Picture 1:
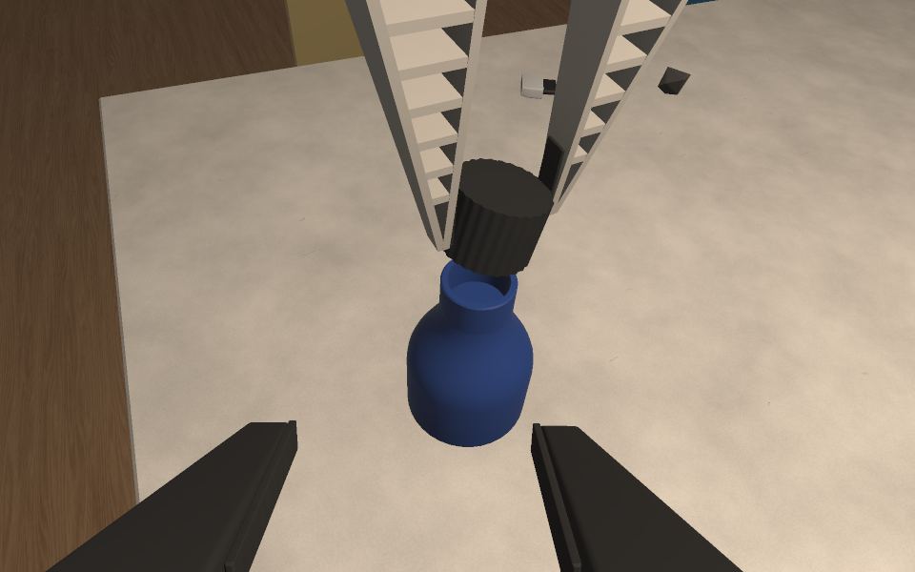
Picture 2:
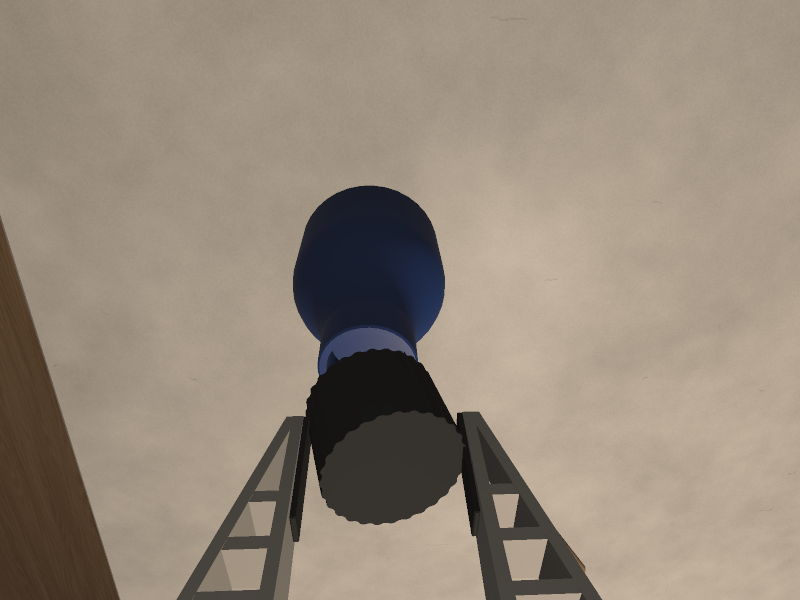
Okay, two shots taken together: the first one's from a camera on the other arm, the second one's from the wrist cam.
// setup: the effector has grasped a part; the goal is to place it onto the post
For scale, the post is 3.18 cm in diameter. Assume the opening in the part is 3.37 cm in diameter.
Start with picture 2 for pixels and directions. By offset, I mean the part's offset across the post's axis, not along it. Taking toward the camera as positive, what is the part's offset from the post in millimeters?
1.2 mm
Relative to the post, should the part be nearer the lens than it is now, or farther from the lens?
Farther
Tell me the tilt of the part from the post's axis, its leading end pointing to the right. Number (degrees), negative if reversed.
-13
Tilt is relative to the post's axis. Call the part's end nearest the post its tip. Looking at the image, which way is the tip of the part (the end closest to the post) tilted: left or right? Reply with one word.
left
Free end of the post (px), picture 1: [479, 279]
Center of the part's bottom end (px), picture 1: [483, 244]
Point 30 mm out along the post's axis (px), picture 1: [485, 224]
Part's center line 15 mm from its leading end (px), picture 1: [495, 213]
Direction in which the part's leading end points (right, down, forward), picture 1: [-0.24, 0.73, 0.64]
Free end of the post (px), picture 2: [368, 368]
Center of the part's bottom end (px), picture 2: [370, 403]
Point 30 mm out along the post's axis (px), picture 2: [366, 436]
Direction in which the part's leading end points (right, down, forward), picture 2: [-0.26, -0.47, 0.84]
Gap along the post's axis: 18.0 mm
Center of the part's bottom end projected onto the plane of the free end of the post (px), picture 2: [371, 365]
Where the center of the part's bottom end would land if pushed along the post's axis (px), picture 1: [480, 276]
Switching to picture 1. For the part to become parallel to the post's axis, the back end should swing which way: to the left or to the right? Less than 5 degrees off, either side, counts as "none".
Left
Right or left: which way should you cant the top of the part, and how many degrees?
Left, 10 degrees
